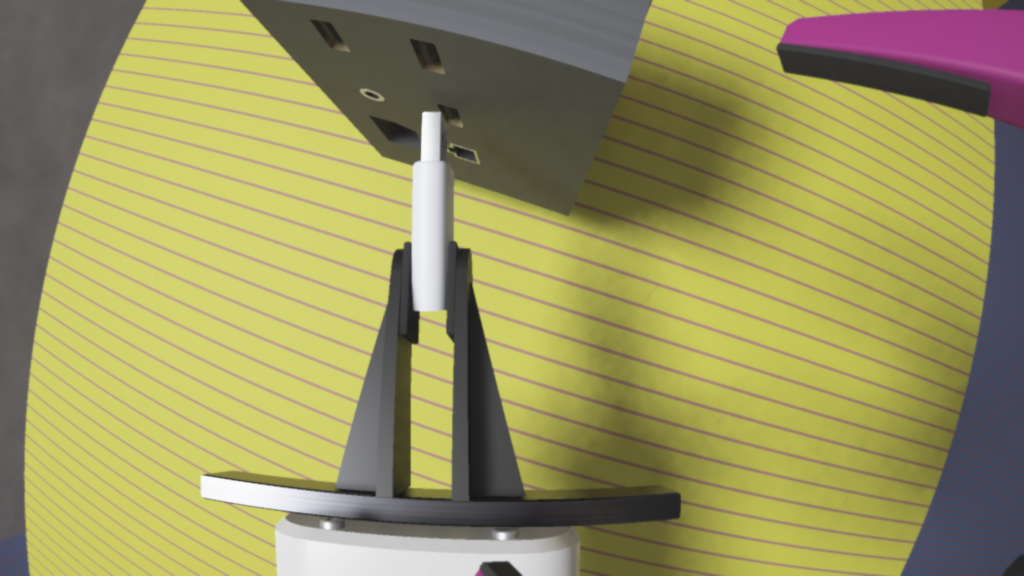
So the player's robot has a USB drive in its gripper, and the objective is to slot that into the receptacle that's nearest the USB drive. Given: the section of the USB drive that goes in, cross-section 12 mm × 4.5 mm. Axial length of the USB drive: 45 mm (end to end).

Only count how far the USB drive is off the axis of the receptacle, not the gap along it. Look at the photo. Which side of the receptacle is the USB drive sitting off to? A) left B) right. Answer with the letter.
A
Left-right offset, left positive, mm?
3 mm
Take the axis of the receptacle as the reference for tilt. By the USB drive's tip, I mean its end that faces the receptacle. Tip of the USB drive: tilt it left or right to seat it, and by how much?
Right by 20°
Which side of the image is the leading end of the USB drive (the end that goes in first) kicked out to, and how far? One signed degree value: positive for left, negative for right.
20°
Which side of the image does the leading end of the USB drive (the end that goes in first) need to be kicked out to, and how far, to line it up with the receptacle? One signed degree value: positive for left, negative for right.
-20°
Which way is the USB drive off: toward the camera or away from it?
Toward the camera, 5 mm.
